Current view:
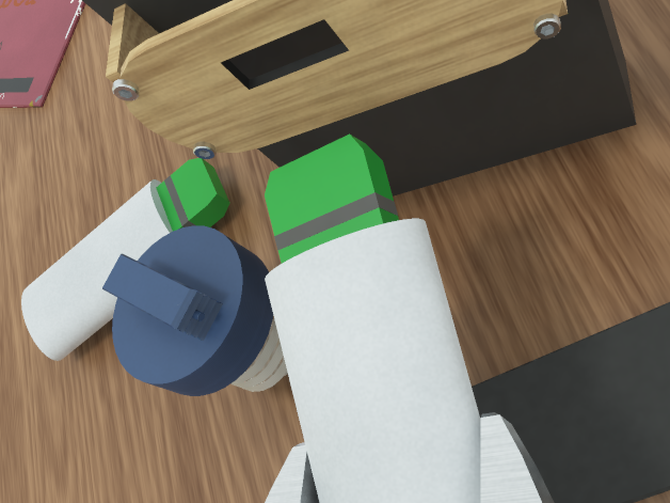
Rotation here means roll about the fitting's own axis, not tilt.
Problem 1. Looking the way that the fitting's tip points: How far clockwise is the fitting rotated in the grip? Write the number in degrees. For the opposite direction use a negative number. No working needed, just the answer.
+1
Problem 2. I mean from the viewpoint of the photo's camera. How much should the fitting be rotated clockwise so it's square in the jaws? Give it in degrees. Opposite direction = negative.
-1
